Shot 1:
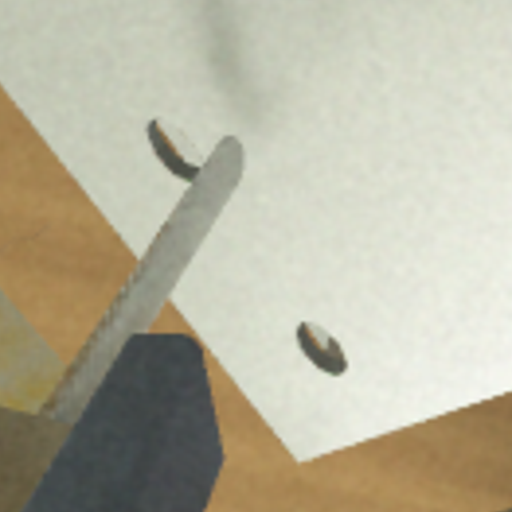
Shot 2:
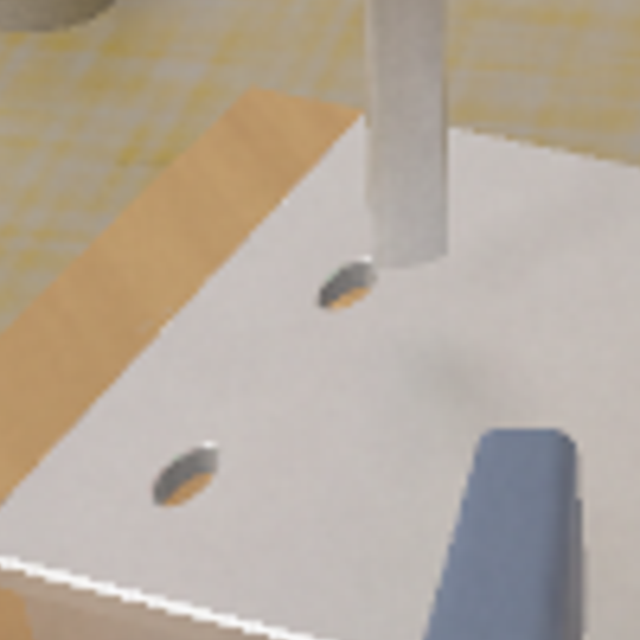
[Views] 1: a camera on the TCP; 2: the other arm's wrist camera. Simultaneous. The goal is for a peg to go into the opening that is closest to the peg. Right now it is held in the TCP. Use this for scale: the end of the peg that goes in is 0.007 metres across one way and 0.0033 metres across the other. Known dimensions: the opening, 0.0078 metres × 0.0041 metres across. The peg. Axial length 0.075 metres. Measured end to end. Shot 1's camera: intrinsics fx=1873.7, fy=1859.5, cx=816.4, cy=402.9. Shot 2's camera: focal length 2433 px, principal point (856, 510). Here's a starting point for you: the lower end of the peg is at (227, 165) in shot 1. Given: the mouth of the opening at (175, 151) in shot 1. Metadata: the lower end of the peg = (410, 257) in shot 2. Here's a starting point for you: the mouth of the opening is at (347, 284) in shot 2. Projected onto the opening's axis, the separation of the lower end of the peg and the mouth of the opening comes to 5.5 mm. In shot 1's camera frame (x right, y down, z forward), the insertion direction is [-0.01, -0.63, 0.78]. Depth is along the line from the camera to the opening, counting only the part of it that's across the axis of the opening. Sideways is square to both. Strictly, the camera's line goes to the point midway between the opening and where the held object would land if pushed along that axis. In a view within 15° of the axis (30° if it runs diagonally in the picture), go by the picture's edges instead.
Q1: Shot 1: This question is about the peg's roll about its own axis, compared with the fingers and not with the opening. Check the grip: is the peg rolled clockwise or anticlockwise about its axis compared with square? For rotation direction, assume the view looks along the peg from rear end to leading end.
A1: clockwise

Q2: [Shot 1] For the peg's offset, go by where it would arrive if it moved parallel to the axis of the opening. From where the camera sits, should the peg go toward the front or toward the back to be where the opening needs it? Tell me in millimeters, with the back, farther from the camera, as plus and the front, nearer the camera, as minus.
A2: +5.1 mm

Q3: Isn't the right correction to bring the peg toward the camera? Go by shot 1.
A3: No

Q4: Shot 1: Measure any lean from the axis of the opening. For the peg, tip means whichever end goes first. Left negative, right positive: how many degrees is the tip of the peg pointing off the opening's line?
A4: 4.4°

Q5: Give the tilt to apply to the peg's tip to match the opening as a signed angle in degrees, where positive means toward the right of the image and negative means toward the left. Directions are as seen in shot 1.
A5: -4.4°

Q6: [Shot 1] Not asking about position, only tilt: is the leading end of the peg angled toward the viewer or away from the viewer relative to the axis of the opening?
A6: away

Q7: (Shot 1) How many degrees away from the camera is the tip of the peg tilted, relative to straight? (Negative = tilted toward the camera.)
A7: 3.9°

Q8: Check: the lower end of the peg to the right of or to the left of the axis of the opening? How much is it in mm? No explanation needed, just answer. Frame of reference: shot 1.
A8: right, 5.2 mm

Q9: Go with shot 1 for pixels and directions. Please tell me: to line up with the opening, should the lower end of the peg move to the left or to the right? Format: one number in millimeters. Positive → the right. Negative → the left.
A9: -5.2

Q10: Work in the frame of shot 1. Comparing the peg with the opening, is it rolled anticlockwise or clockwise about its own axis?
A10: clockwise

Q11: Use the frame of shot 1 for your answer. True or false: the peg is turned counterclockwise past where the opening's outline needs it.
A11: False
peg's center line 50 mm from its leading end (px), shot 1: (46, 446)
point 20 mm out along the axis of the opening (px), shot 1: (120, 260)
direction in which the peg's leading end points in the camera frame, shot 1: [0.02, -0.55, 0.83]
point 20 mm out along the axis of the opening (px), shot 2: (325, 87)
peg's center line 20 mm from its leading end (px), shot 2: (404, 41)
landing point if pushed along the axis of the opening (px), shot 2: (415, 309)
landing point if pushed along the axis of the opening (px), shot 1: (240, 137)

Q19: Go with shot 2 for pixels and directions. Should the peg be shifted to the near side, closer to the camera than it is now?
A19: No

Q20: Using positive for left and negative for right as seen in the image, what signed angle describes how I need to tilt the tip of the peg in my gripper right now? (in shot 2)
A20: -3.3°

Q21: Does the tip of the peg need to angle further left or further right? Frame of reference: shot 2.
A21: Further right
